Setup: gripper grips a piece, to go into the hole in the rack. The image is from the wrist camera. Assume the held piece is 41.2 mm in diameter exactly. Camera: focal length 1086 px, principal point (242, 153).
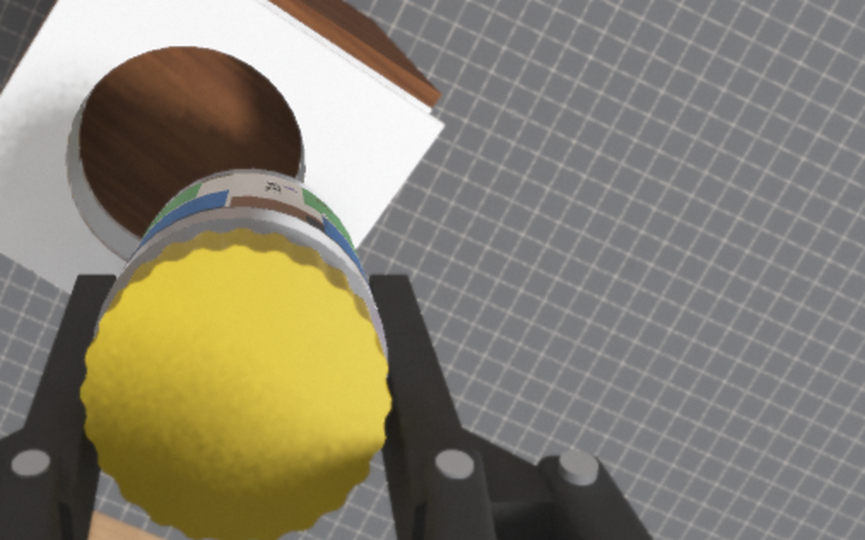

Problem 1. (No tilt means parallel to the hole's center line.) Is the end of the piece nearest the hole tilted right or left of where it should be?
right

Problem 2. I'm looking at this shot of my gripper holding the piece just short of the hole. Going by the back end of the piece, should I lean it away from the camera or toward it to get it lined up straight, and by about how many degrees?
Away from the camera, 7°

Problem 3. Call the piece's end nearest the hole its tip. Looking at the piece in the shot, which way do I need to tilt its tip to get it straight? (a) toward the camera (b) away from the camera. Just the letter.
a

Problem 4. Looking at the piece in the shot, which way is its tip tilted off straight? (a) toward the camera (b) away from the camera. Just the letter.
b

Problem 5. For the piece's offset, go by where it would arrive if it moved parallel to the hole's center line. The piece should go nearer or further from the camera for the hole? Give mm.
Nearer, 20 mm.

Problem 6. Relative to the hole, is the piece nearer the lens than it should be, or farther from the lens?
Farther

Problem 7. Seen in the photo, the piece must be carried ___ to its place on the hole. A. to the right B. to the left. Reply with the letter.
B
